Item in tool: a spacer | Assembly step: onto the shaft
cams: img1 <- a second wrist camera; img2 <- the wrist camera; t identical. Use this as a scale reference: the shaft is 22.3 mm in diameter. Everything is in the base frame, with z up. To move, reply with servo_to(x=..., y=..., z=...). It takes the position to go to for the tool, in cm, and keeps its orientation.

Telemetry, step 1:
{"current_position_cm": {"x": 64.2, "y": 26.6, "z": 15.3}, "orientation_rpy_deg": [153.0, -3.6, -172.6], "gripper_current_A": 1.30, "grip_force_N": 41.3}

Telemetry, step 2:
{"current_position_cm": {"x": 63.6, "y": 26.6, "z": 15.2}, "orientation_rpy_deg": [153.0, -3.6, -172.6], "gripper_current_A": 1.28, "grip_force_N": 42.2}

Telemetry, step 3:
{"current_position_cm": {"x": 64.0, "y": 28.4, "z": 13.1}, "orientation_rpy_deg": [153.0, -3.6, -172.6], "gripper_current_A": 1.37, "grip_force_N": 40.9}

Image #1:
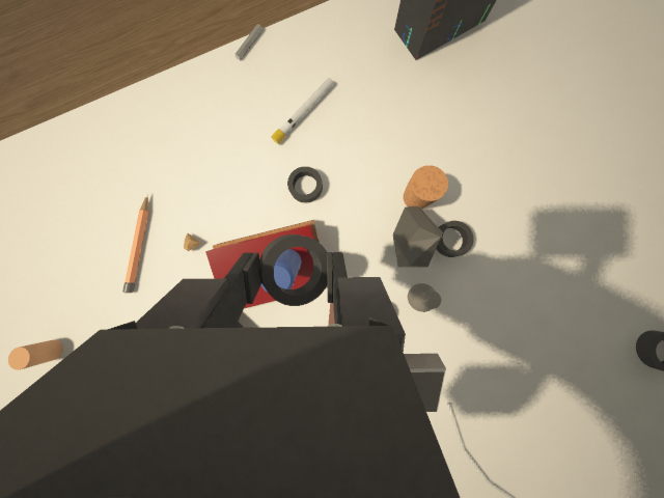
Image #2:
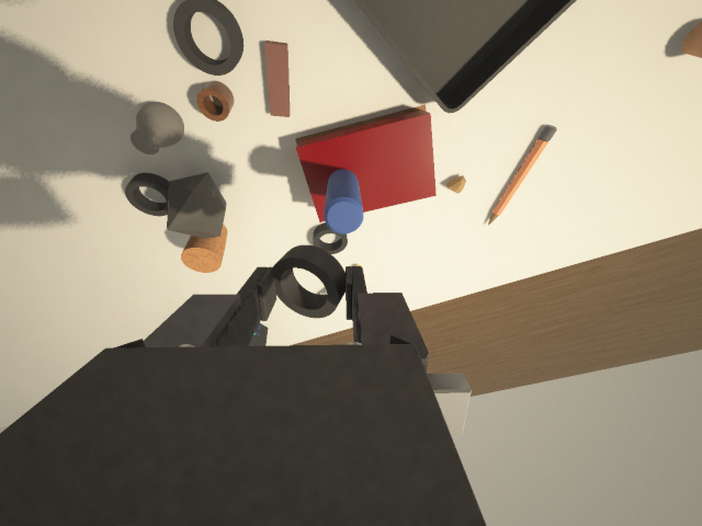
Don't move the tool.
servo_to(x=64.0, y=28.4, z=13.1)
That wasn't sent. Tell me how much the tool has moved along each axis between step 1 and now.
{"x": -0.2, "y": 1.8, "z": -2.2}
